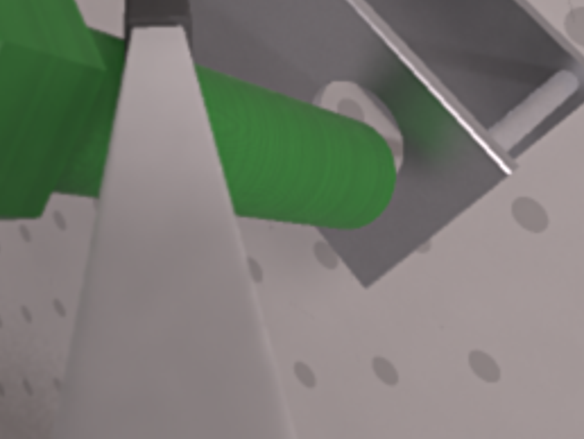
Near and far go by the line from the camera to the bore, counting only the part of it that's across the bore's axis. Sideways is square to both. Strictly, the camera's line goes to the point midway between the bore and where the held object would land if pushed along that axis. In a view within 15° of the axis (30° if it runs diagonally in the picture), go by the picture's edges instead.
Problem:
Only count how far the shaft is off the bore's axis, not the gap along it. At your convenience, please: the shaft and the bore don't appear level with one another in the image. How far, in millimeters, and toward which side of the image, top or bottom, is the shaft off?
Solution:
Toward the bottom, 5.1 mm
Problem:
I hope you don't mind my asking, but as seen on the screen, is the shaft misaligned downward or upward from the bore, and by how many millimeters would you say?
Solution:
Downward, 5.1 mm
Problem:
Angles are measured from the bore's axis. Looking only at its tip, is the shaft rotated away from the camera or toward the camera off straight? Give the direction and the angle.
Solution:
Away from the camera, 28.2°
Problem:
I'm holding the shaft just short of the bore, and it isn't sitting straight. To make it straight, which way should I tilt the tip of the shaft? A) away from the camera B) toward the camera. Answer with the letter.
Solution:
B
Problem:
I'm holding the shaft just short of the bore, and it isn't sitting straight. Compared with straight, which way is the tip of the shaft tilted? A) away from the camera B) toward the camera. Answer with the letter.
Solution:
A
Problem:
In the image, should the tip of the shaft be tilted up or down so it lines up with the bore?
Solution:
up
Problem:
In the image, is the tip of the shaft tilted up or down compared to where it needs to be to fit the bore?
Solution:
down
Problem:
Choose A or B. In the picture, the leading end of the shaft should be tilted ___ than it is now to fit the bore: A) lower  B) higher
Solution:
B
